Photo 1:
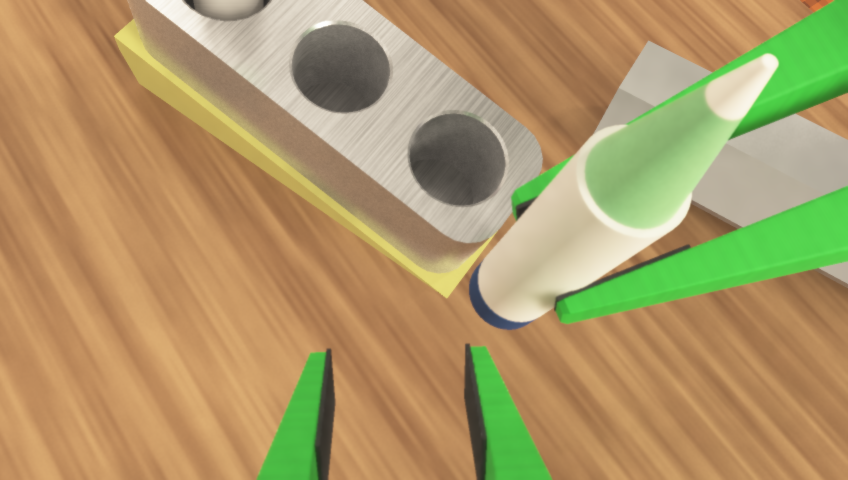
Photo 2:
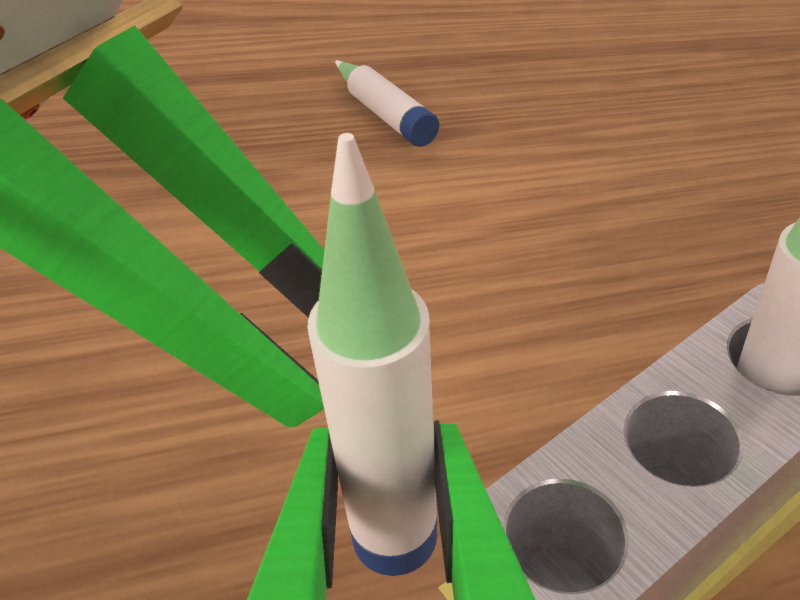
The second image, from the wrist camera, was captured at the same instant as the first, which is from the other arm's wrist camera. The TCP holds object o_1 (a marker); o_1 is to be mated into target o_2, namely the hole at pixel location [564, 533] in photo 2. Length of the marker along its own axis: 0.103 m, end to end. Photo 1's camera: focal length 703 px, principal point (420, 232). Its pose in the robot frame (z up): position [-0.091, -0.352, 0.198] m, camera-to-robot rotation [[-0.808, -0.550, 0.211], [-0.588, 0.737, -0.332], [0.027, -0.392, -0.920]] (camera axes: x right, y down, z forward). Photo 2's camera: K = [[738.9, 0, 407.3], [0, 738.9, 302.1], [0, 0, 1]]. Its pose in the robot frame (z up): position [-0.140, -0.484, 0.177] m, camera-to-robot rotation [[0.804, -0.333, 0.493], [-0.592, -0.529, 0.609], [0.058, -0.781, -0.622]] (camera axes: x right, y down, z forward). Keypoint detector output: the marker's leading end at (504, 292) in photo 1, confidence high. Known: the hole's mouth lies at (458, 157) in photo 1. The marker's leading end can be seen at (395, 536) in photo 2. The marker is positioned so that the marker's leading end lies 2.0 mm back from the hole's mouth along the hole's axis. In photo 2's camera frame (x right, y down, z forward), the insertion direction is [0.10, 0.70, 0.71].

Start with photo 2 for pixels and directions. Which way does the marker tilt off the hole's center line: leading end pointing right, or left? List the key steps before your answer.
Leading end at (395, 536)
50 mm back along its center line: (378, 399)
If it were straight, that would be at (361, 399)
The difference has a component of 16.7 px right
At about 5.74 px/mm, that's 16.7 / 5.74 = 2.9 mm
Its rear end leans asin(2.9 / 50) = 3° that way, so its leading end points left
=> Left

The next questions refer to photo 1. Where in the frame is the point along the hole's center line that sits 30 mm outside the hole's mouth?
(491, 106)

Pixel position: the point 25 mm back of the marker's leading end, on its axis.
(538, 263)

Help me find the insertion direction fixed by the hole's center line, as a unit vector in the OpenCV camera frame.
[-0.19, 0.27, 0.94]

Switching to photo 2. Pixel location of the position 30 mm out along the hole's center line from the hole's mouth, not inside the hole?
(572, 457)

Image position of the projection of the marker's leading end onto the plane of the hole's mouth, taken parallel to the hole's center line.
(396, 541)

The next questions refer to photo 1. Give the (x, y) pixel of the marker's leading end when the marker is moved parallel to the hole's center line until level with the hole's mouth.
(502, 294)
